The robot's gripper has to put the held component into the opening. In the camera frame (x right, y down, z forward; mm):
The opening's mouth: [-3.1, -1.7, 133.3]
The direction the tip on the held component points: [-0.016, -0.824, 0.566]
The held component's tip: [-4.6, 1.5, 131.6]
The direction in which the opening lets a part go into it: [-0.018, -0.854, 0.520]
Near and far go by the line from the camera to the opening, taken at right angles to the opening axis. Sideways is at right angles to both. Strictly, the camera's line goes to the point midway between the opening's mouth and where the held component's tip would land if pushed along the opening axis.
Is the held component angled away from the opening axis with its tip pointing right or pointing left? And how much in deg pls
right, 0.2°
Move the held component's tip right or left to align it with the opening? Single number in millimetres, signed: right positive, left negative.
1.6
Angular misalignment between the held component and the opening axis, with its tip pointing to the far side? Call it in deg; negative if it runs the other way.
3.1
